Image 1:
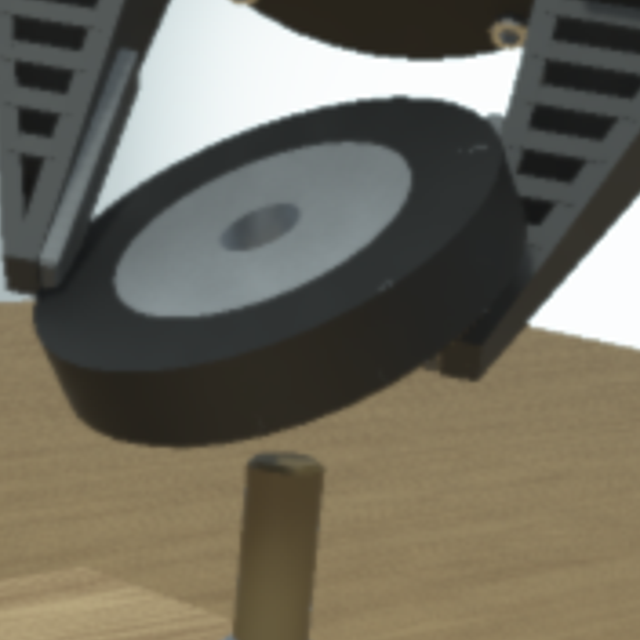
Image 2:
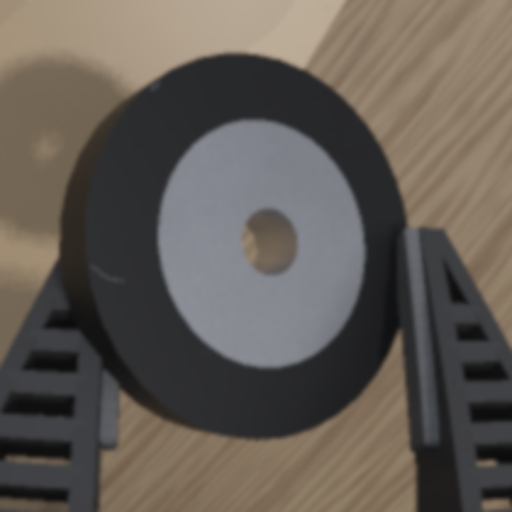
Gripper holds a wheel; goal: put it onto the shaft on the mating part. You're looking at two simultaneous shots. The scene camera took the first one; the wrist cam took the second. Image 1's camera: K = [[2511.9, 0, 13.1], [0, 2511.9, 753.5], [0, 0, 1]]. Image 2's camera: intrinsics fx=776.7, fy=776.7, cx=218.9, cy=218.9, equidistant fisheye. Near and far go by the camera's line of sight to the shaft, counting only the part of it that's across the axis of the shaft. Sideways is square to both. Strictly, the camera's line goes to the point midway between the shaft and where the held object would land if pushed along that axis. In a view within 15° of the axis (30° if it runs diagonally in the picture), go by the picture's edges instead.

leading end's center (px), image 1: (291, 307)
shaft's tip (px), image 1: (286, 459)
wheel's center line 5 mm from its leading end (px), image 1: (275, 267)
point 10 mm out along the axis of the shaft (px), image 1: (294, 367)
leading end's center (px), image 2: (230, 249)
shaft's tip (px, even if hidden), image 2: (207, 226)
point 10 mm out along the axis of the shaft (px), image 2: (217, 245)
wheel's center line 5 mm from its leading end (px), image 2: (250, 245)
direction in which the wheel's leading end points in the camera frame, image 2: [-0.51, 0.13, 0.85]
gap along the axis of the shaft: 16.5 mm
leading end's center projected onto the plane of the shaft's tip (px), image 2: (211, 219)
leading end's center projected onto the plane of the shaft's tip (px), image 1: (278, 461)
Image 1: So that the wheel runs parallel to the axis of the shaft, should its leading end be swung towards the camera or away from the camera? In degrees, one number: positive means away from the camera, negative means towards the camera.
-21
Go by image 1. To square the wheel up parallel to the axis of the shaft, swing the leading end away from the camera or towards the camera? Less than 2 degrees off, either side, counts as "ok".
towards
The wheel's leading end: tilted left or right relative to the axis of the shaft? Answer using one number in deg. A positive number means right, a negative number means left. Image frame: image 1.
+24
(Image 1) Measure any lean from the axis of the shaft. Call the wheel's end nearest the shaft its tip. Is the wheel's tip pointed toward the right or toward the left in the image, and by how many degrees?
Toward the right, 24°
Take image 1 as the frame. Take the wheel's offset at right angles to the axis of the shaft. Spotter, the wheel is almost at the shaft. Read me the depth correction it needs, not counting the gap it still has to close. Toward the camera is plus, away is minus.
-1.2 mm
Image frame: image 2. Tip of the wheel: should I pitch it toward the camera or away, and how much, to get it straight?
Toward, 8°
